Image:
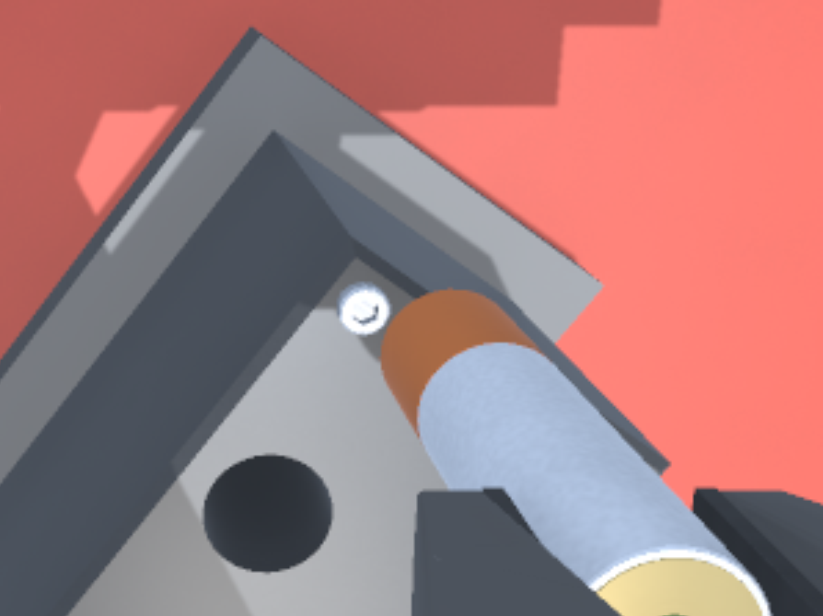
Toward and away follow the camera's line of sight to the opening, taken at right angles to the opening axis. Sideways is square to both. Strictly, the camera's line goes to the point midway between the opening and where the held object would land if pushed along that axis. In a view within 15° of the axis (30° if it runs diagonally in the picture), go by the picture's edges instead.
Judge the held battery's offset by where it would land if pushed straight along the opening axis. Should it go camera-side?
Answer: No.
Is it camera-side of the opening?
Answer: Yes.
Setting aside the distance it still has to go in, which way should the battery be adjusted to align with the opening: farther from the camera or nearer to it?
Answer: Farther
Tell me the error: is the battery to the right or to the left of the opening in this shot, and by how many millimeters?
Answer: To the right, 25 millimeters
